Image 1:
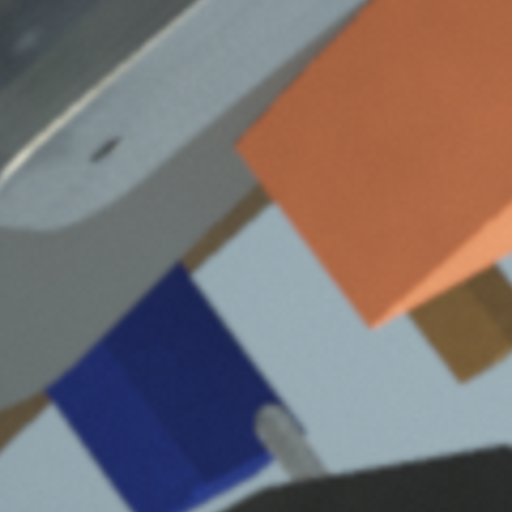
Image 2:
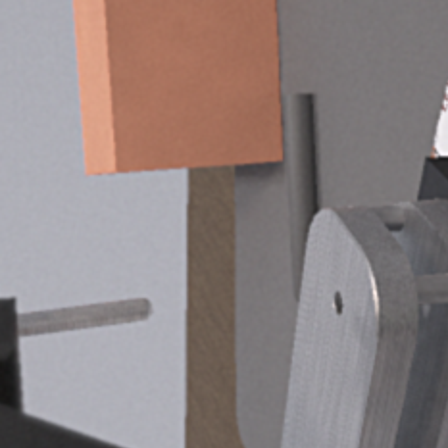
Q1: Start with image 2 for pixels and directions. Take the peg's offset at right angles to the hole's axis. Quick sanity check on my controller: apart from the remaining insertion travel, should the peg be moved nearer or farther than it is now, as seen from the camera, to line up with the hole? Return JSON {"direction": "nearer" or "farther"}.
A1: {"direction": "farther"}
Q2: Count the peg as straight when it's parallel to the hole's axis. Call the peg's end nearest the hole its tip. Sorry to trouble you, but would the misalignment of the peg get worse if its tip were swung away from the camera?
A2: Yes
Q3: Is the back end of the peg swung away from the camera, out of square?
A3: No
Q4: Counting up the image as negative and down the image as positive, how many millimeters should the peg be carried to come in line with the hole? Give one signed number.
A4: +2 mm
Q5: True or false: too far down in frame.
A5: False
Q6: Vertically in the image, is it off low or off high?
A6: High
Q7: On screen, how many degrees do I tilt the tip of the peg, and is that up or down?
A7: 2.4°, down
